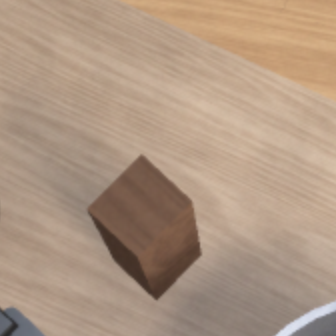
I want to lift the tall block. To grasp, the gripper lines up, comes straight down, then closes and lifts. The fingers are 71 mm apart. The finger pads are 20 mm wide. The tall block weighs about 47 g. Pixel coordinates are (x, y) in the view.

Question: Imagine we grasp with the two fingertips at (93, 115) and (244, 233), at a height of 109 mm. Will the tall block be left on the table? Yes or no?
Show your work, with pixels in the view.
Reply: Way in: clear.
Between the pads: nothing. They close 5 mm short of it.
Answer: Yes
